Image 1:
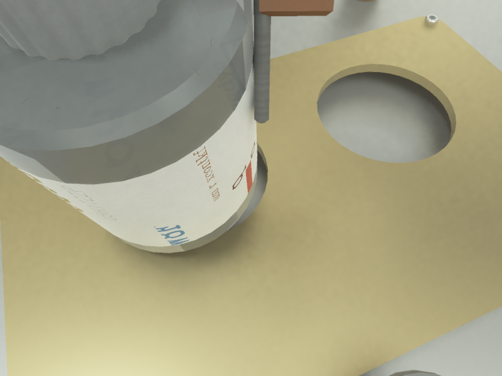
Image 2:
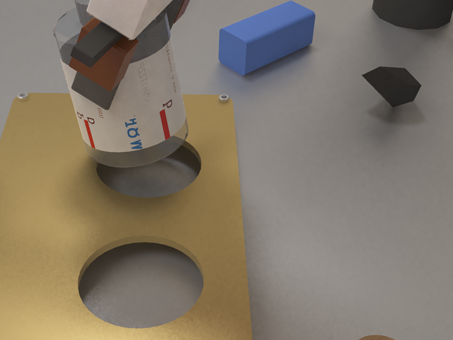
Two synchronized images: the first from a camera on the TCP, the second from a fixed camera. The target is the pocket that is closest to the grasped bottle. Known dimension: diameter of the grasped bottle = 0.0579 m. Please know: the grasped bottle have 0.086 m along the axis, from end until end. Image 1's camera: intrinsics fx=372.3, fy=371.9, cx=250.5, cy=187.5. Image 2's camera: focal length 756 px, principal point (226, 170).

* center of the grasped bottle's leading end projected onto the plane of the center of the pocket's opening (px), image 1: (180, 189)

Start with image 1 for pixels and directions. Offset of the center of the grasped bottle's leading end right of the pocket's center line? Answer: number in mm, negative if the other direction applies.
-6.0

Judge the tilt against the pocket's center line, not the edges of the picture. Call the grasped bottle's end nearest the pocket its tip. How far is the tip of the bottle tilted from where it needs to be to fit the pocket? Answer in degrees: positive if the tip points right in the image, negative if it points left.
+4°
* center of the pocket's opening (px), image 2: (148, 163)
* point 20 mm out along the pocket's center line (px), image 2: (147, 134)

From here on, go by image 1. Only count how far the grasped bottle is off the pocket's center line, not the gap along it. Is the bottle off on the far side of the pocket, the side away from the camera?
No

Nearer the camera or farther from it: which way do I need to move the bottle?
Farther from it.
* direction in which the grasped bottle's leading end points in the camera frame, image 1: [0.03, 0.37, 0.93]
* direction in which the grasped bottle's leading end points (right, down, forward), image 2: [0.13, 0.82, 0.56]
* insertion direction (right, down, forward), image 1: [0.01, 0.54, 0.84]
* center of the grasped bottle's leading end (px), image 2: (138, 140)
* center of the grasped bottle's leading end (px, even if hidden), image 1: (175, 172)
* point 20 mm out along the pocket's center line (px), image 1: (183, 139)
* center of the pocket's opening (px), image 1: (192, 172)
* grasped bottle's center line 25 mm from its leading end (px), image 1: (156, 137)
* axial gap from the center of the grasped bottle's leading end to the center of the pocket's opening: 11.3 mm
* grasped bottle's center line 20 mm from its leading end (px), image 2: (130, 108)
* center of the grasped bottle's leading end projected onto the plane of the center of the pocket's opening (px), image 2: (138, 156)

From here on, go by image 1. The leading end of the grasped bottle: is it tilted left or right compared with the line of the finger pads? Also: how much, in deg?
1° right

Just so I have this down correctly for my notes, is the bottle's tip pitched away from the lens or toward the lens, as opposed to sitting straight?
Away

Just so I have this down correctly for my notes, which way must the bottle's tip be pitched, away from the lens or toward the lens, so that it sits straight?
Toward

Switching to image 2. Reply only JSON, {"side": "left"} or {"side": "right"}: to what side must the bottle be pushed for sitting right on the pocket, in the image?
{"side": "right"}

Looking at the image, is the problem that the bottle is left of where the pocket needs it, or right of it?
It's left of it.

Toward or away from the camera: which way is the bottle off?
Away from the camera

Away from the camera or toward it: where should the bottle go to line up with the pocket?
Toward it

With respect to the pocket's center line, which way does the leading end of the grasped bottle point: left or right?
right

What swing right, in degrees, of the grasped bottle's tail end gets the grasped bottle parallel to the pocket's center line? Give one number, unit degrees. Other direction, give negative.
+9
